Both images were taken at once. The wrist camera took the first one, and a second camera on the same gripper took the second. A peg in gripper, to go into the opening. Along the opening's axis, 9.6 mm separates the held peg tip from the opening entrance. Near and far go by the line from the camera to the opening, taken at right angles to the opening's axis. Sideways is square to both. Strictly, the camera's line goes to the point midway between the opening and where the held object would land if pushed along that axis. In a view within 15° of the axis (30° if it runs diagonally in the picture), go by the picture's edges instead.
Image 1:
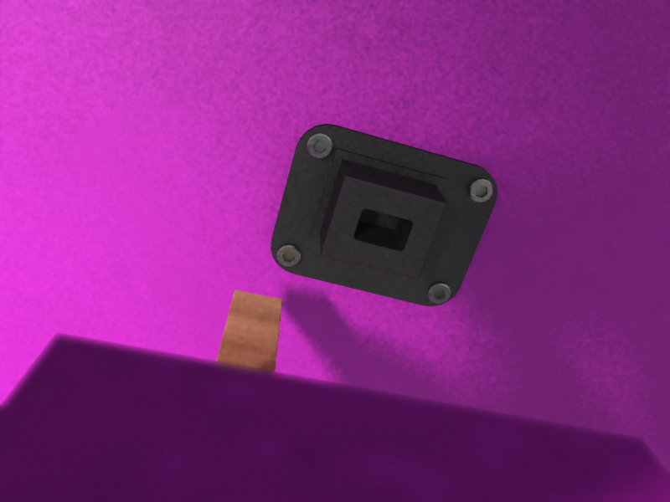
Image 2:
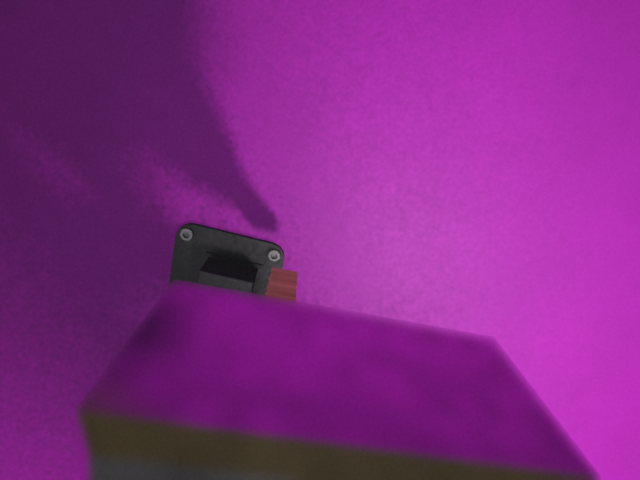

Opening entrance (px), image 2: (222, 295)
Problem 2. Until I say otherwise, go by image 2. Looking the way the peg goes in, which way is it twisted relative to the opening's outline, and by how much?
Counterclockwise, 2.6°
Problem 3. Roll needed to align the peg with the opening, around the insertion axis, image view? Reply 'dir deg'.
cw 2.6
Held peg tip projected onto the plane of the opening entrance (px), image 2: (285, 266)
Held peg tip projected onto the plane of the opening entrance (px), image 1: (259, 287)
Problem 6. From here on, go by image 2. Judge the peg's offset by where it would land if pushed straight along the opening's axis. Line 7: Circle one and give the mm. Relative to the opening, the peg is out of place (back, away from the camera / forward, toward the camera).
Forward, toward the camera, 24.3 mm
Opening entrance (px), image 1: (383, 230)
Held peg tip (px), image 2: (283, 276)
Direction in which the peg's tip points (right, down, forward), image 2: [-0.05, -0.34, 0.94]
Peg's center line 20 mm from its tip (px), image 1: (246, 357)
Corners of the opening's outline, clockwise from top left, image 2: (210, 285), (237, 291), (234, 306), (207, 300)
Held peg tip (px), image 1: (256, 306)
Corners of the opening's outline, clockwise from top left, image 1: (362, 207), (414, 221), (403, 252), (352, 239)
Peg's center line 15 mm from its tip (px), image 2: (280, 293)
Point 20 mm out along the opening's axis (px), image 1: (393, 266)
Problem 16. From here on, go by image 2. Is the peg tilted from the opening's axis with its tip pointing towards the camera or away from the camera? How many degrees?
Away, 1.6°
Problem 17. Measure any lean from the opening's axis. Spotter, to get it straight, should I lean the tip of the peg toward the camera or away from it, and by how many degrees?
Toward the camera, 1.6°
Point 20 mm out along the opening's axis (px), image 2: (210, 321)
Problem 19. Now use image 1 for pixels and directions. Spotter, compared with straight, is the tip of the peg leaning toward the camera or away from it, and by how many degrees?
Toward the camera, 1.5°
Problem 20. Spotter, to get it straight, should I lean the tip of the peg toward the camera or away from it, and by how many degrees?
Away from the camera, 1.5°
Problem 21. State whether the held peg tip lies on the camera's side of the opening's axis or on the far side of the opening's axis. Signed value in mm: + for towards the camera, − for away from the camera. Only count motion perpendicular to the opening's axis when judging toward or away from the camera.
-14.2
